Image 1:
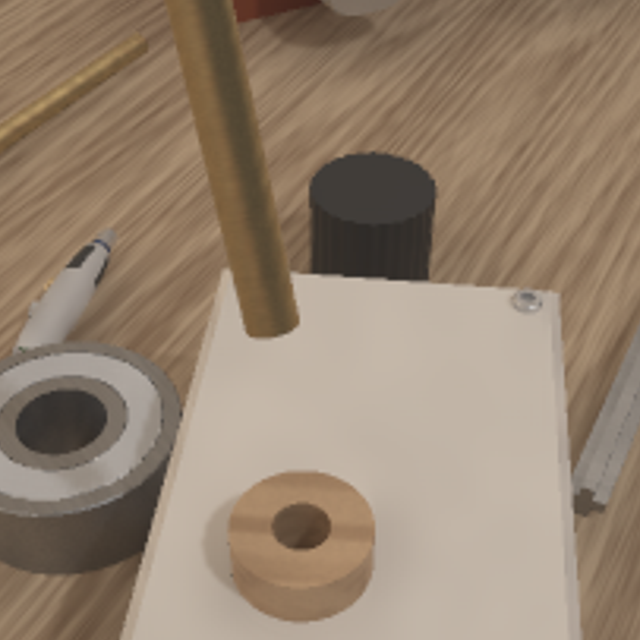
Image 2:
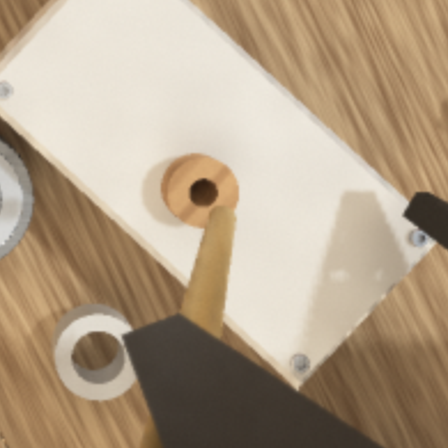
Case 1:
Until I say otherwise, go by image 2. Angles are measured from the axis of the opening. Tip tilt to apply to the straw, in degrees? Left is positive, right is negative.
+18.6°
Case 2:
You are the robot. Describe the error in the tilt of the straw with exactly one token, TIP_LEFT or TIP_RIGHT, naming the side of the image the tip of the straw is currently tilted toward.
TIP_RIGHT
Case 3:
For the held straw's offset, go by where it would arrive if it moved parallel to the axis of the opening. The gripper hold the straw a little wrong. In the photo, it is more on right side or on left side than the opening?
Left side
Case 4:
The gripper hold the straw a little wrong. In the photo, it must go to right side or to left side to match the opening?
Right side
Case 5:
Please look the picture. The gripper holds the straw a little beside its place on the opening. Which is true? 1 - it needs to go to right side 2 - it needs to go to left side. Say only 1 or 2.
1
